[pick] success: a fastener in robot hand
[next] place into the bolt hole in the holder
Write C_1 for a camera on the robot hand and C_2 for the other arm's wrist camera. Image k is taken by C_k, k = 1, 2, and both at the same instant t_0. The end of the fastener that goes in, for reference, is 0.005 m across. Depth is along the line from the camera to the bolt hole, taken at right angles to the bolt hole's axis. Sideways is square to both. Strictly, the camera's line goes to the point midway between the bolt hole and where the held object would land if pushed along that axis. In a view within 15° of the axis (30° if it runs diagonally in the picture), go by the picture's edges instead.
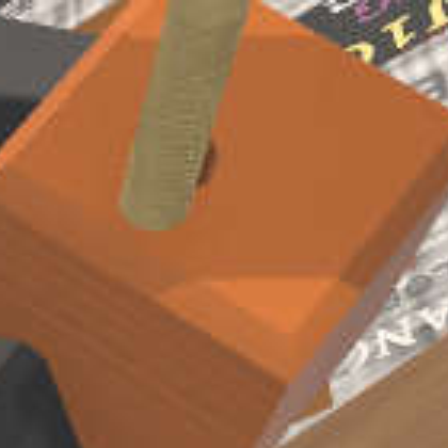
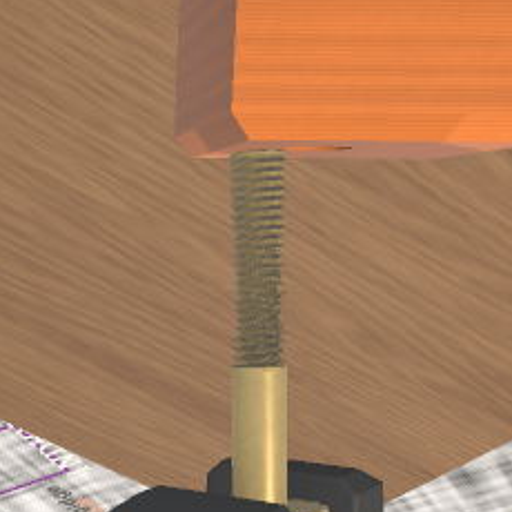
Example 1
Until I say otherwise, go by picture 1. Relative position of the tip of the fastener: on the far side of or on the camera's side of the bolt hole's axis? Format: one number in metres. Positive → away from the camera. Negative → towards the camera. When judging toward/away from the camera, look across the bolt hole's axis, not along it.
-0.0049
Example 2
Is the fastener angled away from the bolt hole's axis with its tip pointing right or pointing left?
right
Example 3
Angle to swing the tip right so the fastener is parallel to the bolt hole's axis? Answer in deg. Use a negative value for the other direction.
-3.2
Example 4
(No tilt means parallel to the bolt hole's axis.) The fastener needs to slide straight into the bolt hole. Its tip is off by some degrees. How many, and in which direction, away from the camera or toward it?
3.8 degrees, toward the camera.
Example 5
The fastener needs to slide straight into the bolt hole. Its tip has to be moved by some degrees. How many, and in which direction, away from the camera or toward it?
3.8 degrees, away from the camera.
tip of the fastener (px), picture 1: (153, 206)
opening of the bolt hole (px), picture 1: (178, 157)
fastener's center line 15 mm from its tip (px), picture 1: (199, 39)
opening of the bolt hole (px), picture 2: (317, 148)
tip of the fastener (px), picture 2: (257, 153)
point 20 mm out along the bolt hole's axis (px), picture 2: (302, 383)
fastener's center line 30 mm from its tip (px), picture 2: (259, 498)
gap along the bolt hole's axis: 0.0003 m
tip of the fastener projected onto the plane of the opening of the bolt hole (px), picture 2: (257, 148)
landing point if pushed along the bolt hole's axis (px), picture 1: (152, 209)
